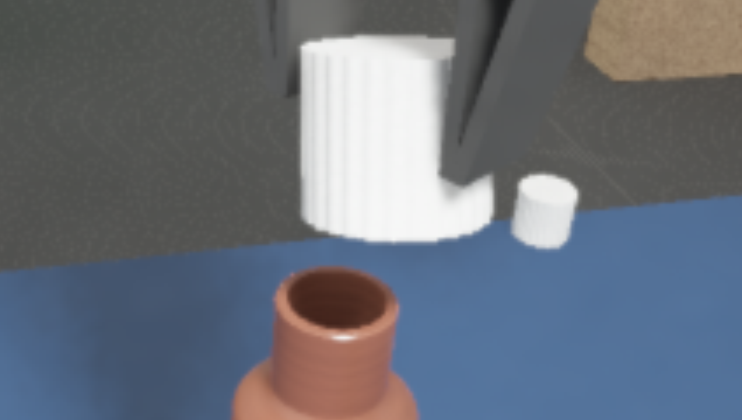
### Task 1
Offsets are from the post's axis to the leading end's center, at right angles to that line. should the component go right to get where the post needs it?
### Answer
no

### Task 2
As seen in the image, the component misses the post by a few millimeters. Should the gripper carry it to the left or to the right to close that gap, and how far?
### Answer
To the left, 6 mm

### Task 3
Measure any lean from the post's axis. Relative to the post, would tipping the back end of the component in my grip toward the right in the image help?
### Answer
Yes

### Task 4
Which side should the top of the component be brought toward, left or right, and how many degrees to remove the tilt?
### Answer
Right, 6.0°

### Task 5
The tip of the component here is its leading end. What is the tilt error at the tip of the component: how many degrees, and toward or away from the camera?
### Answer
16.1° toward the camera

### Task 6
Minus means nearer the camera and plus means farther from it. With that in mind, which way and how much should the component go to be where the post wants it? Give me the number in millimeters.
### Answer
+2 mm

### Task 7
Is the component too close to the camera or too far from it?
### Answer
Too close
